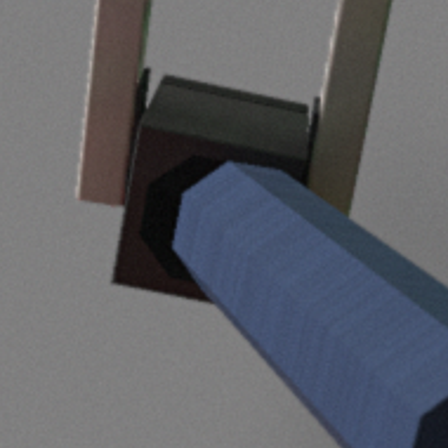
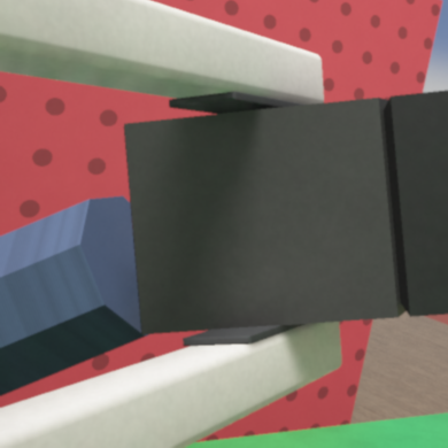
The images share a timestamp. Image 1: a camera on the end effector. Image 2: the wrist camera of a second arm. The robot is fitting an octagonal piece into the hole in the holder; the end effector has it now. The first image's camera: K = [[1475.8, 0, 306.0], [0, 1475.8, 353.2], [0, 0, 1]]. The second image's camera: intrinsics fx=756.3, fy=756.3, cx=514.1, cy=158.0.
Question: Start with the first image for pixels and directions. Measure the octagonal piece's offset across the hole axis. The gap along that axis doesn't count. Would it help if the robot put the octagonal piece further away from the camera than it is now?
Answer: Yes
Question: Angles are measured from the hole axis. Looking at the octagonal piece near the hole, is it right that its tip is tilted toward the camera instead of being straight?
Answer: No
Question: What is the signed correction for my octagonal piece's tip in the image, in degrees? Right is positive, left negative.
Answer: 17°
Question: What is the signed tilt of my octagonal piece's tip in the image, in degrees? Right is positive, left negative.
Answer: -17°
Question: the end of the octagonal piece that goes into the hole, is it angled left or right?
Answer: left
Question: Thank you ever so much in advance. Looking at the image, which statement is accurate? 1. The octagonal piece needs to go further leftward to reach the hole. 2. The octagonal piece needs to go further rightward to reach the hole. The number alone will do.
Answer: 1
